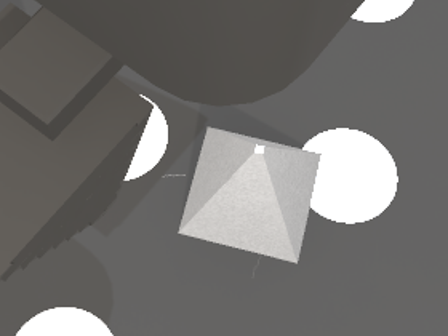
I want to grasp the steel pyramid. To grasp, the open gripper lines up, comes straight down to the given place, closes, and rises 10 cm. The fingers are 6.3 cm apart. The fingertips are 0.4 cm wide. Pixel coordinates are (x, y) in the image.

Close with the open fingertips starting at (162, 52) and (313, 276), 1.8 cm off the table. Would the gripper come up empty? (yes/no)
yes
